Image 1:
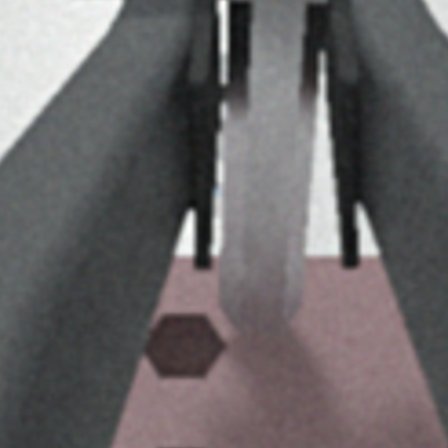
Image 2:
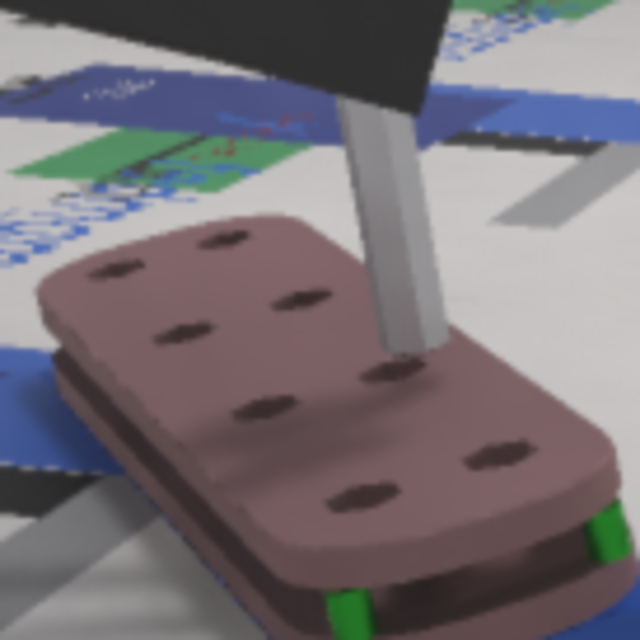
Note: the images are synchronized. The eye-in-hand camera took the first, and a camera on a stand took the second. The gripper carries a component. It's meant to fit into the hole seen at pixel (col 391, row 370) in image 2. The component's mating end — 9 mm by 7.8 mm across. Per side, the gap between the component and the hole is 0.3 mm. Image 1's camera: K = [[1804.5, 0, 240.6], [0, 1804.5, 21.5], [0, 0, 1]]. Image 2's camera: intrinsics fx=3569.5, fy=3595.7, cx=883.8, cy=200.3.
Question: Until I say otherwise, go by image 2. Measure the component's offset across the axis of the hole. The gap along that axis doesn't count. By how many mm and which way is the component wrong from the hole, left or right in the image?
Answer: 3.6 mm right

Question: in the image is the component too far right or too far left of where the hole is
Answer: too far right

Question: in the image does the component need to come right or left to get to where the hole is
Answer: left

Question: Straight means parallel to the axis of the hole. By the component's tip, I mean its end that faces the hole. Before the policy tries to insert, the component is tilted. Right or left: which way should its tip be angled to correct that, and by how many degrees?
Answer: Right, 2 degrees

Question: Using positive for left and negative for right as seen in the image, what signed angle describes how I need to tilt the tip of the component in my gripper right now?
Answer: -2°

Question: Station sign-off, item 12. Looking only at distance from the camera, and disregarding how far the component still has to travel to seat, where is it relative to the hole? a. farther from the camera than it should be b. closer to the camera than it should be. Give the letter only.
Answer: b

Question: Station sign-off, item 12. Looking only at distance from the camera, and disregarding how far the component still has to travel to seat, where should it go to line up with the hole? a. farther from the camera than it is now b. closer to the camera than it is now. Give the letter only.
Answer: a

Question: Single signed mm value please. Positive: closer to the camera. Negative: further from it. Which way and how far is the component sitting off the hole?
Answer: 7.7
